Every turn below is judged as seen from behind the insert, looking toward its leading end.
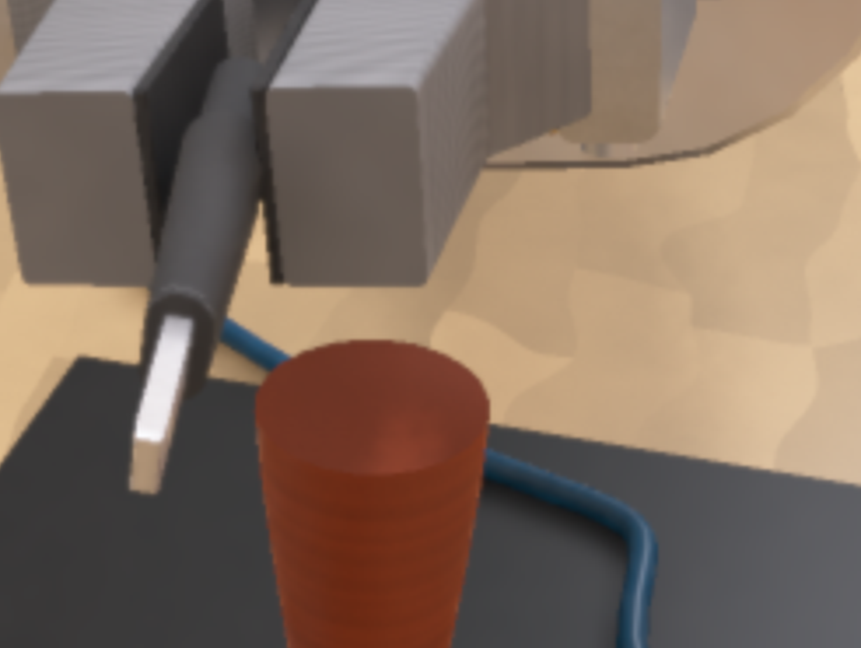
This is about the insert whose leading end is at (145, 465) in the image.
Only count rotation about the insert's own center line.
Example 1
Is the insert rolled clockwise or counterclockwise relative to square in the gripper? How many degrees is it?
counterclockwise, 13°
